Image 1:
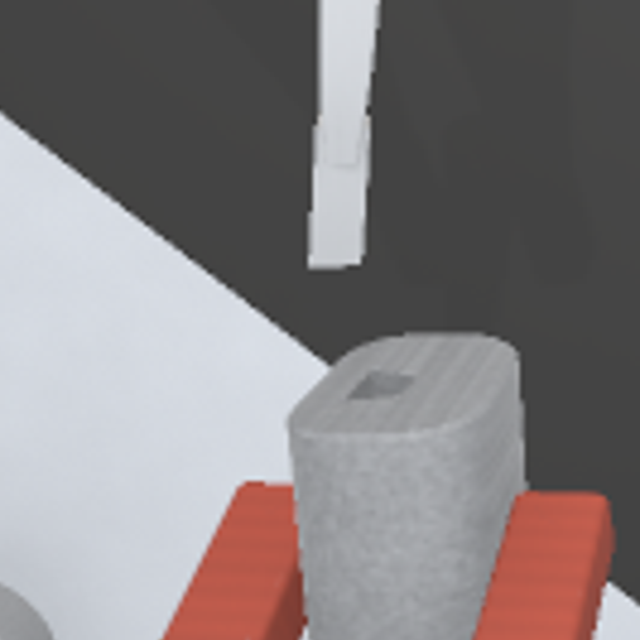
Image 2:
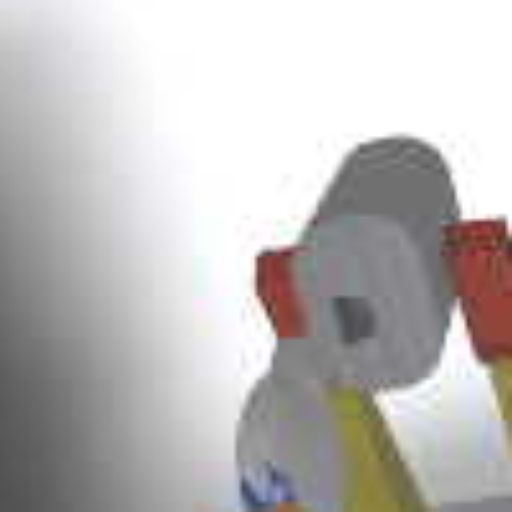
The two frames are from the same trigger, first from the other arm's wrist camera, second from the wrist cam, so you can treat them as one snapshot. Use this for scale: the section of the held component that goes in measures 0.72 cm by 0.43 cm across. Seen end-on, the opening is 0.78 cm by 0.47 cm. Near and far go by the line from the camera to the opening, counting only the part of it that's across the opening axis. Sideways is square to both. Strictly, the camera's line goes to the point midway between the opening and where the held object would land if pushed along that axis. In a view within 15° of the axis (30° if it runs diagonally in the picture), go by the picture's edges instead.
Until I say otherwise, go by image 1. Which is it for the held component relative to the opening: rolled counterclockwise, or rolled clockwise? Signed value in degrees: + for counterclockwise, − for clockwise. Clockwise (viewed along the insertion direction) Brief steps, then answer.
Across its tip, its midline runs from (311,254) to (362,257)
Matched to the opening, that would run from (312,252) to (360,259)
So it's rolled about 17° counterclockwise
=> +17

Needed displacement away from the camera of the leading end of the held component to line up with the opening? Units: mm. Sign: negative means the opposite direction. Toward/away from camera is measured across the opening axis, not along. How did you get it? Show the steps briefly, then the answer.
Image 1: tip at (336,256), opening at (382,384)
Image 2: tip at (307,354), opening at (354,319)
Let g be the gap along the axis, d the offset away from image 1's camera, and s the offset to the right in image 1
s ≈ -2.9 mm
In image 1 it looks 11.9 mm out along the axis: 0.94 g + 0.35 d = 11.9
In image 2 it looks -3.7 mm across the axis (right is positive): -0.82 d + 0.58 s = -3.7
Solving: g = 11.7 mm, d = 2.5 mm
=> -2.5

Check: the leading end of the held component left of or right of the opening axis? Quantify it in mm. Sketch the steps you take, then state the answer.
Tip at (336,256), opening at (382,384)
Gap along the axis ≈ 11.8 mm
Pushed straight in, it lands at (348,379)
Its miss has a component of 34.1 px left
Scale that way ≈ 11.6 px/mm
Offset = 34.1 / 11.6 = 2.9 mm
=> left, 2.9 mm

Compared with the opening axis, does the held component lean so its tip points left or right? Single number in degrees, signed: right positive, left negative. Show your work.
Tip at (336,256)
20 mm back along its center line: (349,36)
If it were straight, that would be at (316,33)
The difference has a component of 32.8 px right
At about 12.31 px/mm, that's 32.8 / 12.31 = 2.7 mm
Its tail end leans asin(2.7 / 20) = 8° that way, so its tip points left
=> -8
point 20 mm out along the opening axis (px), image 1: (364,170)
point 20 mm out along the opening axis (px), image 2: (325,388)
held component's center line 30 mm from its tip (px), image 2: (290,470)
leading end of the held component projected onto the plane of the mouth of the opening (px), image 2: (325,315)
